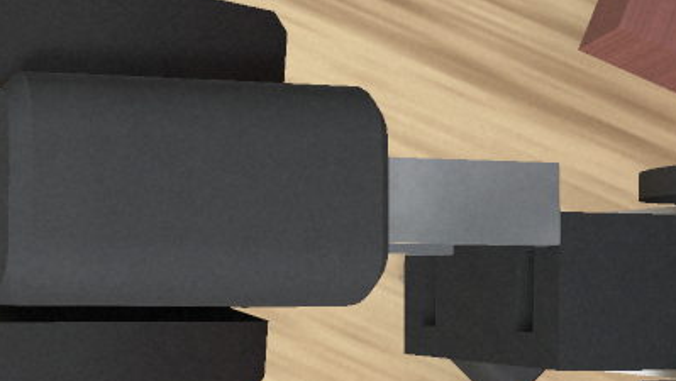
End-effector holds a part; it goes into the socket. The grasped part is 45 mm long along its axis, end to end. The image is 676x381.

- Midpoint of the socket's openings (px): (473, 290)
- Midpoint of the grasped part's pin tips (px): (500, 212)
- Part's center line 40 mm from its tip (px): (32, 201)
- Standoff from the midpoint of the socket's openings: 1 mm
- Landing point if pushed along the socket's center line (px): (515, 212)
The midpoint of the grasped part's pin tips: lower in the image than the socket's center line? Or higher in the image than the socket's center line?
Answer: Higher
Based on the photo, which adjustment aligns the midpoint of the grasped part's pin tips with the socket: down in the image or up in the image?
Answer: Down
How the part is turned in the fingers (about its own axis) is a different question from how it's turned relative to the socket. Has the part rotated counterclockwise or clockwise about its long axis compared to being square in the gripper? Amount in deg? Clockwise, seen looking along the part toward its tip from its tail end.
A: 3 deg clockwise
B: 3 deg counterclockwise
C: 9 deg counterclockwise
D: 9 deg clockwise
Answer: C
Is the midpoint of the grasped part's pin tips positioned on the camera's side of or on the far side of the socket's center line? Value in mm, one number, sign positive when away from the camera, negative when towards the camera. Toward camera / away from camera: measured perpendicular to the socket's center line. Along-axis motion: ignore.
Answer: -5
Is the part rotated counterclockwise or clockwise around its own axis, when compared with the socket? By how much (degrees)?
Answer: Counterclockwise, 2 deg
